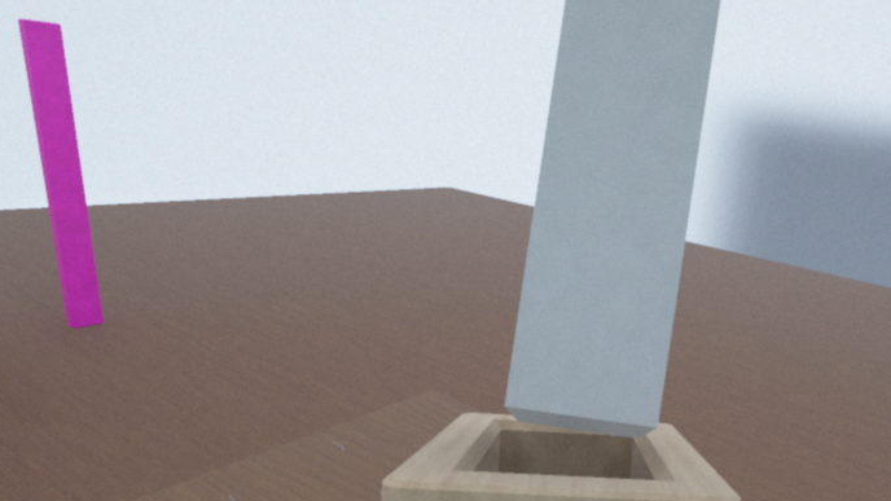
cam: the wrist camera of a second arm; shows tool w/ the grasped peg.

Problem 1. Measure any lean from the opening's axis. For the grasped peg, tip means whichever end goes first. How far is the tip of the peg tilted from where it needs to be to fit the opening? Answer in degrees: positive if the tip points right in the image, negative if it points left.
-5.1°
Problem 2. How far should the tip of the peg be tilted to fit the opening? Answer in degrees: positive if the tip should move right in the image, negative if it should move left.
+5.1°
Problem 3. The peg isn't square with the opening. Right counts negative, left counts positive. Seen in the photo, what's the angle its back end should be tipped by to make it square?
5.1°
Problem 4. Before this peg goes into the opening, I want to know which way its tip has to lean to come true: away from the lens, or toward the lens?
Away from the lens
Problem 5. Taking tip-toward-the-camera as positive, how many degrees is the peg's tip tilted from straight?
2.2 degrees
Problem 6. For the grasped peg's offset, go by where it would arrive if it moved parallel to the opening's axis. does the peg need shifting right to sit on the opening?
no
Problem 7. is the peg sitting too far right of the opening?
yes
